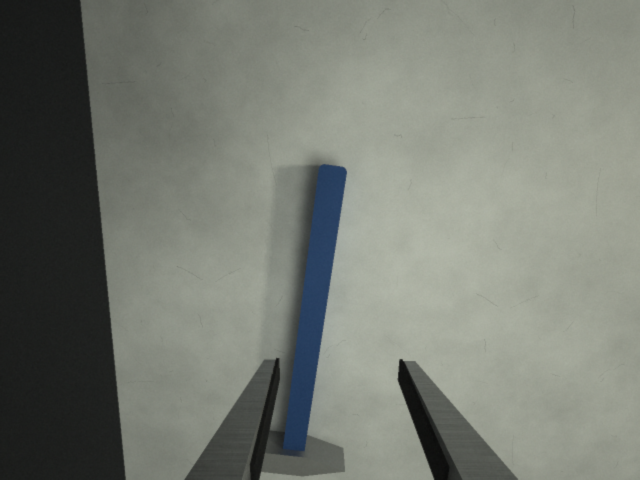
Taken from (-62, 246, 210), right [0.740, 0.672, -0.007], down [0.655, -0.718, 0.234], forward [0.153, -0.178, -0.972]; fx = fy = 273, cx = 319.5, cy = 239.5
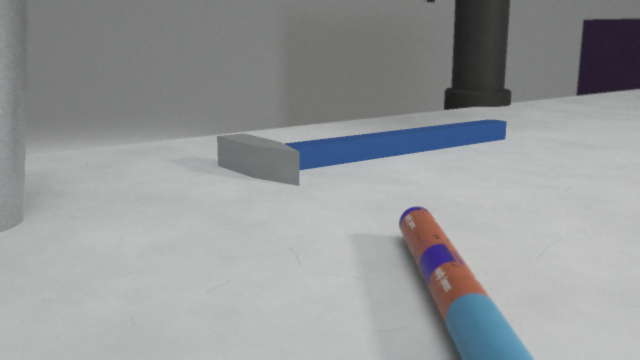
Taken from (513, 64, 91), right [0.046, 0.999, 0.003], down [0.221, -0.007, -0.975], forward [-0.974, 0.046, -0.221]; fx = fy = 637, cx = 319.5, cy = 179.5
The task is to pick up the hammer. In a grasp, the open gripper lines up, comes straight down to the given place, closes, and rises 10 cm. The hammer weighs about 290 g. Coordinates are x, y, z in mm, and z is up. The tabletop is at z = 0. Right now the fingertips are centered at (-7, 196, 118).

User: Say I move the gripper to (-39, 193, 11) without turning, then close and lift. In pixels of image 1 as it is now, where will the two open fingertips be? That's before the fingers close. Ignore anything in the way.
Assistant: (266, 247) and (327, 247)

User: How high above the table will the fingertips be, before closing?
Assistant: 11 mm

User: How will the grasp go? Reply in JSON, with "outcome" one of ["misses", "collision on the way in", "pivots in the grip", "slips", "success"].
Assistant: {"outcome": "collision on the way in"}

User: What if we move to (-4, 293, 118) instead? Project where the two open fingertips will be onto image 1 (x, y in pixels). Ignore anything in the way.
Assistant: (478, 187) and (619, 188)

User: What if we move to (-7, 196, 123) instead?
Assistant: (278, 375) and (401, 377)
